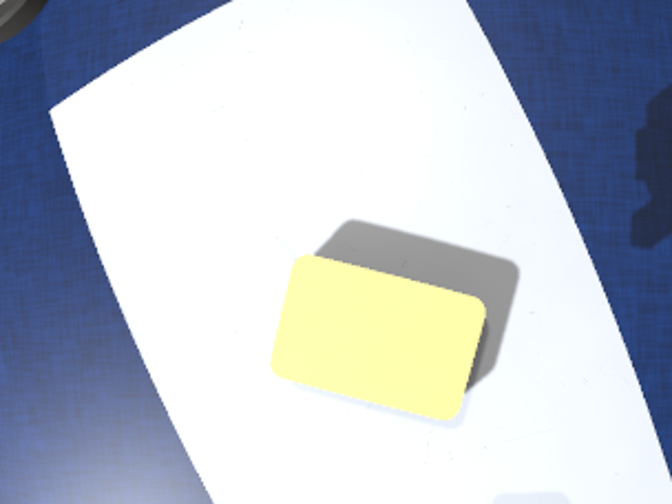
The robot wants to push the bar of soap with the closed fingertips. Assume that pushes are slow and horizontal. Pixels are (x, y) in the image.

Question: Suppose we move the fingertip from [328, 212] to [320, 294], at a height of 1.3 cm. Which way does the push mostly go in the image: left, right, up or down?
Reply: down

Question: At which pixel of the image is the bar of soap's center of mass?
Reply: [377, 335]

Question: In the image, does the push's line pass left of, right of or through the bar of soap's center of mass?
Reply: Left of it

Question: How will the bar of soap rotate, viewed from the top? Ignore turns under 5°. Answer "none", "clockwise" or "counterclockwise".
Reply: counterclockwise
